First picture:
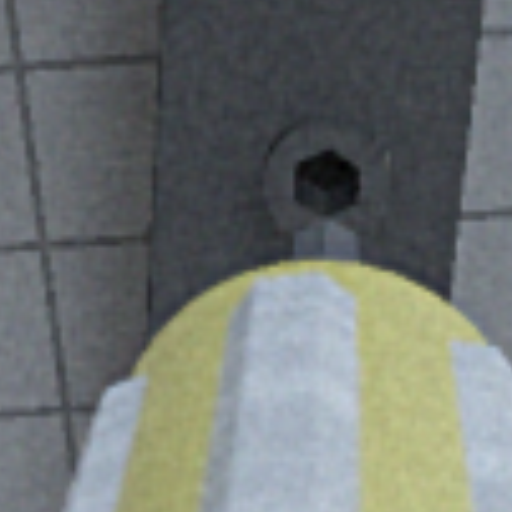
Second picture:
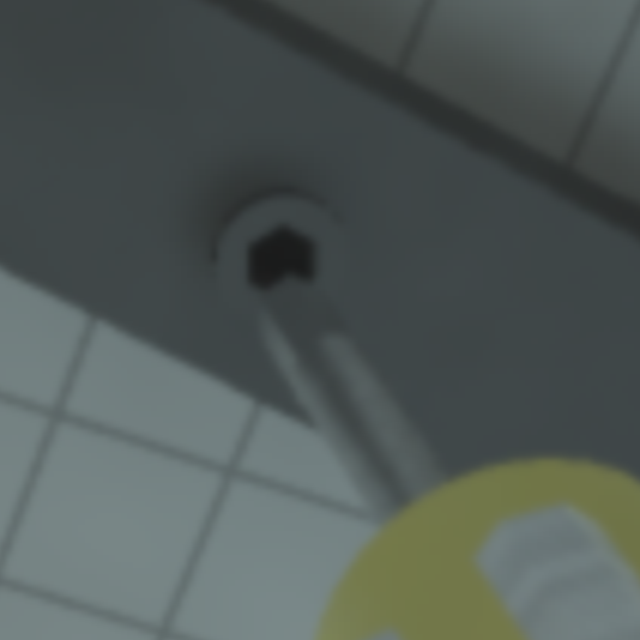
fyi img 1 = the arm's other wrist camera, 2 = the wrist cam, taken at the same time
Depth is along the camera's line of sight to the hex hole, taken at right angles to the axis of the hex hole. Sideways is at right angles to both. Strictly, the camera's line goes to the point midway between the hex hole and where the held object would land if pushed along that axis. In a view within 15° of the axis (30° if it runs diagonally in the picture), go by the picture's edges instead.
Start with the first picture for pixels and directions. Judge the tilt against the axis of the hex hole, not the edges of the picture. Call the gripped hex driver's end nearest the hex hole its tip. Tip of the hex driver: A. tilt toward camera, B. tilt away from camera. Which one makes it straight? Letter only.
A

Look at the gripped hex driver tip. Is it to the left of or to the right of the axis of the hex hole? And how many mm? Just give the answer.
0.0 mm

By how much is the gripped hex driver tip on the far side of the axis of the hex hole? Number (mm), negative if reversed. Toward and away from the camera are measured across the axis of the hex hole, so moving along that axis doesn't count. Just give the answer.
0.8

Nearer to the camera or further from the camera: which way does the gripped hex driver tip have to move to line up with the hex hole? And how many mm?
0.8 mm nearer

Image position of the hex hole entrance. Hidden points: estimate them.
[326, 184]

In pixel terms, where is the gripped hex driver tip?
[325, 251]

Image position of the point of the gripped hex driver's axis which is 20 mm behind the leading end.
[322, 332]

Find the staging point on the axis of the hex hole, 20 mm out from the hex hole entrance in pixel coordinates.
[325, 298]

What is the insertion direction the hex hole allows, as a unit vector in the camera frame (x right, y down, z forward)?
[0.02, -0.55, 0.83]

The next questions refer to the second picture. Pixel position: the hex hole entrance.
[281, 262]

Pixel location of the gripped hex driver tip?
[289, 309]

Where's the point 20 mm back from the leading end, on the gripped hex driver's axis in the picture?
[375, 441]

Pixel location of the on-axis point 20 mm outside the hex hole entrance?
[318, 367]

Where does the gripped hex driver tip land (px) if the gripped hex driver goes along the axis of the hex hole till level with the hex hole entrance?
[271, 257]

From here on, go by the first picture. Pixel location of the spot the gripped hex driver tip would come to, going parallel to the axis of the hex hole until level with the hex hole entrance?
[326, 194]

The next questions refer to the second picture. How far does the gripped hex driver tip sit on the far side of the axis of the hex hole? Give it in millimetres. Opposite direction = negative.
-0.6

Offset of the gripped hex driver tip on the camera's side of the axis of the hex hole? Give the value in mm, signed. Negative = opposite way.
0.6

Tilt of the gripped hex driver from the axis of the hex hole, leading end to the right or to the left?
Left

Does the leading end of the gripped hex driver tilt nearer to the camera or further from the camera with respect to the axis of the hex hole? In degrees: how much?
6 deg nearer

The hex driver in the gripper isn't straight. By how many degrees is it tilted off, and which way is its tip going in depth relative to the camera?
6°, tip toward the camera
